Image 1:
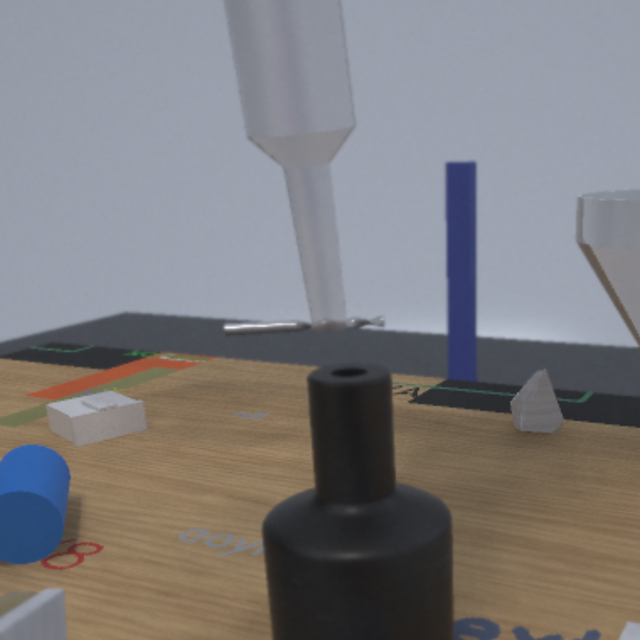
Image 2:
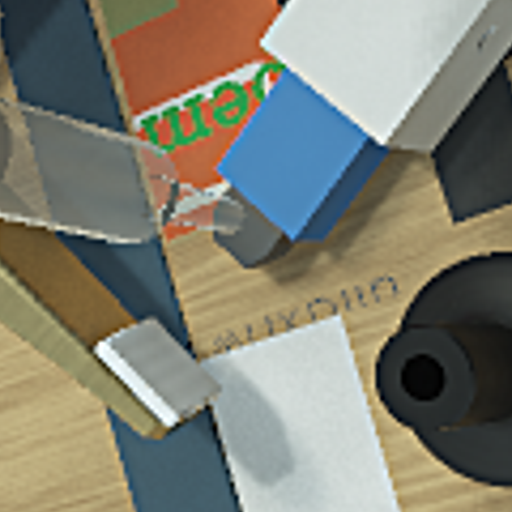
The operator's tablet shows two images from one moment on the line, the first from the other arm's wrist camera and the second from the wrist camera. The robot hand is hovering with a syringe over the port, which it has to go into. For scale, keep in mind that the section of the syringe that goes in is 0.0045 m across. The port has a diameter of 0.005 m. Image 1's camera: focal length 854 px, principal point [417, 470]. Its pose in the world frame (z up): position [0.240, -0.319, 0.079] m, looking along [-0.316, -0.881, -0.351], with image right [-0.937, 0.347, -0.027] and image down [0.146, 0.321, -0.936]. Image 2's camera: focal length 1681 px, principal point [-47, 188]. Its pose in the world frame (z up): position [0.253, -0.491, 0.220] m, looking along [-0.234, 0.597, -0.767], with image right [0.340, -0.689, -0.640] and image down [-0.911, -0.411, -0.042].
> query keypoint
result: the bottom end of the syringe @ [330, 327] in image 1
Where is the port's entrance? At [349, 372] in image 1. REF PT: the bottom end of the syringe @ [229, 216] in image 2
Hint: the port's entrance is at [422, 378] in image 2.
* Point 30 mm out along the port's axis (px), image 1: [335, 132]
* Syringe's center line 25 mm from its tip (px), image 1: [291, 60]
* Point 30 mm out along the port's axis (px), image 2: [284, 392]
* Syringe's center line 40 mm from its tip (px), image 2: [4, 159]
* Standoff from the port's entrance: 11 mm
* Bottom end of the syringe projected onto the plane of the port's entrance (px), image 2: [279, 219]
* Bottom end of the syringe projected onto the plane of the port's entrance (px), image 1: [336, 426]

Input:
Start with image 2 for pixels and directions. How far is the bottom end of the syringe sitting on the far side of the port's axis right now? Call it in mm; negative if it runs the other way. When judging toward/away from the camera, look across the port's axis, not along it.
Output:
17

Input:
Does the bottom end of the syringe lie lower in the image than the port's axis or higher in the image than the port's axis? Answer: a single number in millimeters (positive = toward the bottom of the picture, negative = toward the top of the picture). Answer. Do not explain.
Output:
-18

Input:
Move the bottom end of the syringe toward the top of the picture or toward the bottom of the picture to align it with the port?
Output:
Down

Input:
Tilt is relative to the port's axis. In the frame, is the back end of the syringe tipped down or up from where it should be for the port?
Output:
up

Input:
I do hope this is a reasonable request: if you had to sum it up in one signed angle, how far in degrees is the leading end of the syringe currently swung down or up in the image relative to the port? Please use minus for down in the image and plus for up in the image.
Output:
-6°
